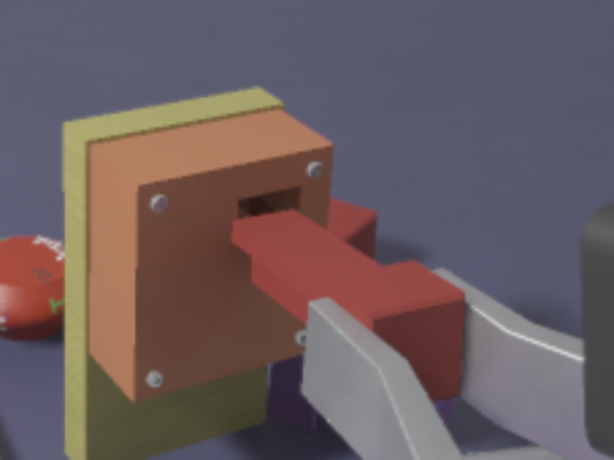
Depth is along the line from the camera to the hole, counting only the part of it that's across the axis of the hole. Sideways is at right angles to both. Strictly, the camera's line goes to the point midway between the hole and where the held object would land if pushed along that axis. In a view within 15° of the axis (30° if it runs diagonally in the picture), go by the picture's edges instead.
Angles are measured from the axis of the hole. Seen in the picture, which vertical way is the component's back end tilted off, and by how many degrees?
Up, 2°
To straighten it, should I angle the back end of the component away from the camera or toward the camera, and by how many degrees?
Away from the camera, 7 degrees
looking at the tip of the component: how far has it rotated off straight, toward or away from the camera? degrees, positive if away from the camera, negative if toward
+7°
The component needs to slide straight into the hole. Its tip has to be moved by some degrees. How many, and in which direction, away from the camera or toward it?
7 degrees, toward the camera.
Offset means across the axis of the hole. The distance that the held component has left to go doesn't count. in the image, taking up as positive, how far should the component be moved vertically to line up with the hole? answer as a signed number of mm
+5 mm
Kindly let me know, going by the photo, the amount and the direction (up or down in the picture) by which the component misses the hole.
Down, 5 mm
